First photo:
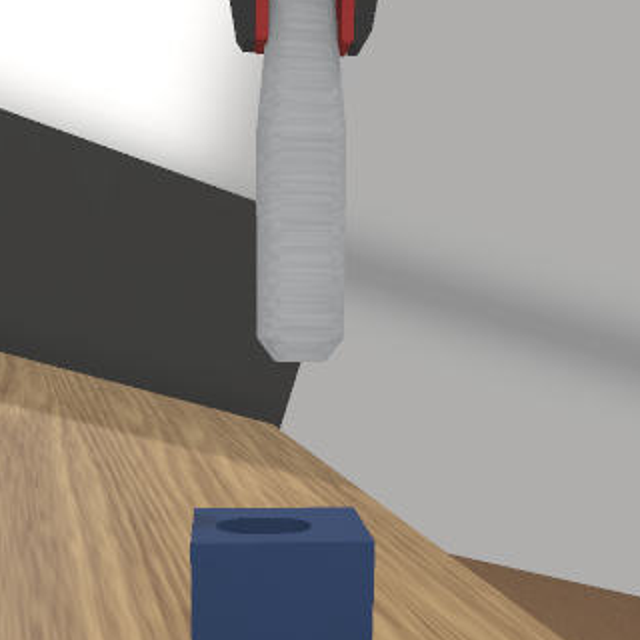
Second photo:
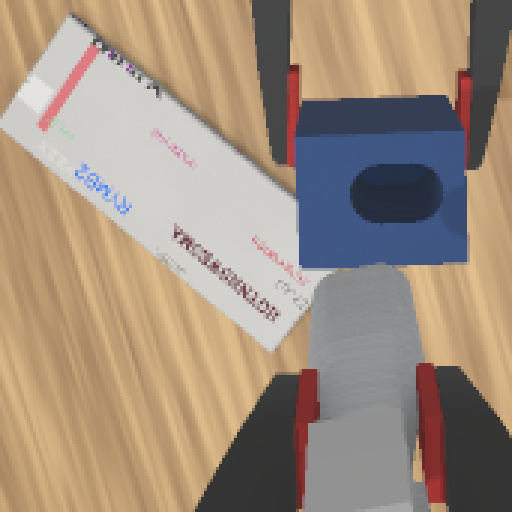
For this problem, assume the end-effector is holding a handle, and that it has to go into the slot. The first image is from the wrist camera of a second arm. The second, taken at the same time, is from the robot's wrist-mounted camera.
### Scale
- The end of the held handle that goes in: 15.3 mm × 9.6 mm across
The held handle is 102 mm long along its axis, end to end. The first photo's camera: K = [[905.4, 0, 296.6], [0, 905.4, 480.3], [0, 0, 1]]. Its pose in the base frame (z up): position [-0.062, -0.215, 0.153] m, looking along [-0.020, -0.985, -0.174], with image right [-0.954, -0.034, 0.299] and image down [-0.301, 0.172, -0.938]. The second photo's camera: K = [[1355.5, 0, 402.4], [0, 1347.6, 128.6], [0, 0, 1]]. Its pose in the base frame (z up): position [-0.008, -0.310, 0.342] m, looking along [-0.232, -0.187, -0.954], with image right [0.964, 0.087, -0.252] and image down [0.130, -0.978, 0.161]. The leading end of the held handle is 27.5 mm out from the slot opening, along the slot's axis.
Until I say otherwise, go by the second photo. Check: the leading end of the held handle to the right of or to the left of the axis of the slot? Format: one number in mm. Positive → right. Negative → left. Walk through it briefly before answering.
Leading end at [361, 289], slot at [397, 193]
Gap along the axis ≈ 27.5 mm
Pushed straight in, it lands at [360, 246]
Its miss has a component of 36.7 px left
Scale that way ≈ 5.7 px/mm
Offset = 36.7 / 5.7 = 6.4 mm
Answer: -6.4
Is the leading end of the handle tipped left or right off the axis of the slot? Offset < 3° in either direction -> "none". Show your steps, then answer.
Leading end at [361, 289]
50 mm back along its center line: [368, 408]
If it were straight, that would be at [365, 405]
The difference has a component of 2.8 px right
At about 8.36 px/mm, that's 2.8 / 8.36 = 0.3 mm
Its back end leans asin(0.3 / 50) = 0° that way
Answer: none
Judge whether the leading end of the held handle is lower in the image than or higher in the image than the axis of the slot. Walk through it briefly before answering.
Leading end at [361, 289], slot at [397, 193]
Gap along the axis ≈ 27.5 mm
Pushed straight in, it lands at [360, 246]
Its miss has a component of 52.6 px toward the bottom of the picture
Scale that way ≈ 5.53 px/mm
Offset = 52.6 / 5.53 = 9.5 mm
Answer: Lower
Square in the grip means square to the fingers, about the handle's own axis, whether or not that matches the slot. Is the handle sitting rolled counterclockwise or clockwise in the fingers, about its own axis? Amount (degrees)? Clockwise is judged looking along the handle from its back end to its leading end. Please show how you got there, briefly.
Across its leading end, its midline runs from [333, 295] to [390, 284]
Square in the fingers, that would run from [332, 291] to [391, 288]
So it's rolled about 8° counterclockwise
Answer: 8° counterclockwise
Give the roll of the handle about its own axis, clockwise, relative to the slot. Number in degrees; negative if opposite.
-8
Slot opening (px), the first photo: [263, 525]
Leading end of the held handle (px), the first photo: [300, 360]
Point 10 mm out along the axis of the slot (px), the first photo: [264, 468]
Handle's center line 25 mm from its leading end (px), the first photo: [300, 213]
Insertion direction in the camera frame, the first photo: [-0.01, 0.98, 0.20]
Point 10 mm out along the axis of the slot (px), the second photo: [399, 205]
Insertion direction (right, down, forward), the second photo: [-0.04, -0.16, 0.99]
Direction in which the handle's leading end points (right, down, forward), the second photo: [-0.05, -0.17, 0.98]
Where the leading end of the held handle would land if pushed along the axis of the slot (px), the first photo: [298, 512]
